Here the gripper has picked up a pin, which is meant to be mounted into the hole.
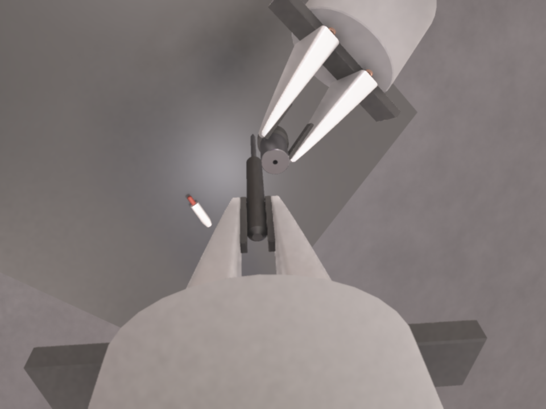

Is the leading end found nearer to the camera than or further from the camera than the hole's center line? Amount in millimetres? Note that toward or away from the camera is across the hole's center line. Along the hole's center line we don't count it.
20 mm nearer

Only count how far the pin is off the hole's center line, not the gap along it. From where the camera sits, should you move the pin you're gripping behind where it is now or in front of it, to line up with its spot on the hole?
Behind

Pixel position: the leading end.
[252, 134]

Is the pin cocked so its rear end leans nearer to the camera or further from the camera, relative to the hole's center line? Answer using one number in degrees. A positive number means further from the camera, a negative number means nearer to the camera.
+1

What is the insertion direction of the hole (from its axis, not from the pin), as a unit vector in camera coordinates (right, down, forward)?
[-0.06, -0.58, 0.82]

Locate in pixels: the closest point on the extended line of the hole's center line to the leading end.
[275, 165]

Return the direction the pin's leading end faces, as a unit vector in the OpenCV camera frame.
[-0.07, -0.59, 0.81]

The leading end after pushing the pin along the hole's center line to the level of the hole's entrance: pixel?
[252, 131]

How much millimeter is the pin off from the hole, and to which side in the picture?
11 mm to the left

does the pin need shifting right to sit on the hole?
yes

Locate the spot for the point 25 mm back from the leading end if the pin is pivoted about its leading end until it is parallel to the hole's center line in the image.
[253, 156]

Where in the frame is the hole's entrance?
[275, 162]

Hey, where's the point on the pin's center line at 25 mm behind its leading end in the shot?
[253, 157]

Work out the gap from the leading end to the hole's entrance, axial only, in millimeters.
4

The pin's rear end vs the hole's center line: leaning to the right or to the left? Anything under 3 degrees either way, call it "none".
none
